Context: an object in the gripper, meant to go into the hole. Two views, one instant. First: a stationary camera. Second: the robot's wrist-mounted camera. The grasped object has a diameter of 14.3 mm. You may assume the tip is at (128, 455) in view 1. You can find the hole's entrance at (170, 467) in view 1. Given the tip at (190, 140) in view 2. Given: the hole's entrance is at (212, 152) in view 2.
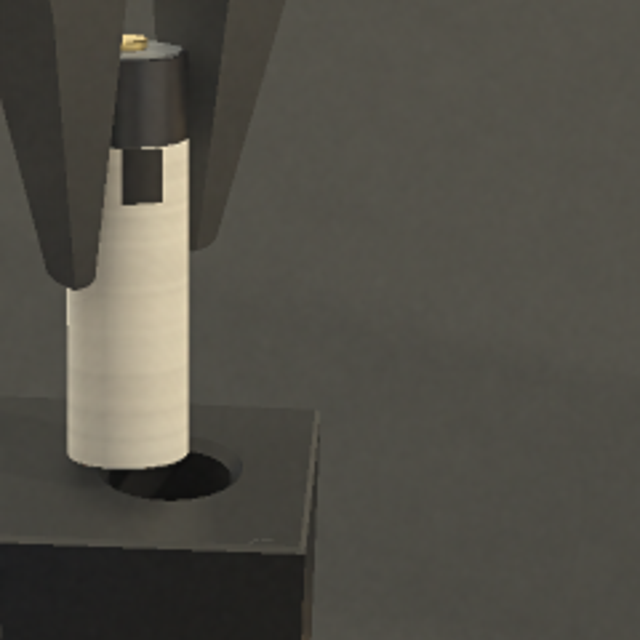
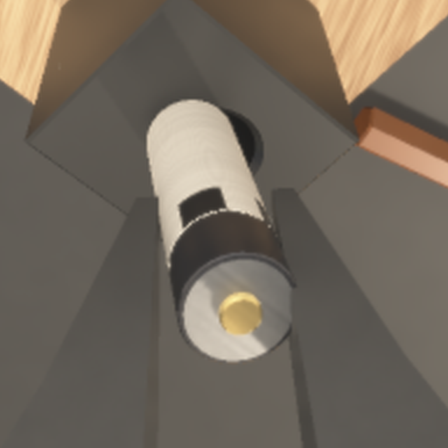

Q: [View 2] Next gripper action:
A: Tilt the object's back end 6° to the left and 9° away from the viewer, pivoting on its tip. Move the object 3.6 mm to the right and 3.5 mm away from the viewer. Then slide it straight in.

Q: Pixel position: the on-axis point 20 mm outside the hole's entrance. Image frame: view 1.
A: (173, 318)

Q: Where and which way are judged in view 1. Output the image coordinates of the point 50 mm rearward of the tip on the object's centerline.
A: (127, 48)

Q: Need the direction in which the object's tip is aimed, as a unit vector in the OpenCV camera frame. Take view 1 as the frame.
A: [-0.04, 0.98, 0.20]

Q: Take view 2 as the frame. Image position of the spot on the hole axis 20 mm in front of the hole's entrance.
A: (216, 227)

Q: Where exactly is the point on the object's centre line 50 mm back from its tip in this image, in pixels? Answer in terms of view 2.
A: (239, 310)

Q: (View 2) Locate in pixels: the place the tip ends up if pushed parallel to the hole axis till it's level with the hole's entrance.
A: (189, 135)

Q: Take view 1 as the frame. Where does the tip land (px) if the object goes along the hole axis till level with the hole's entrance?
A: (128, 465)

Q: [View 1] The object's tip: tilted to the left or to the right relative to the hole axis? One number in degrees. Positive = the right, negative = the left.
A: 1
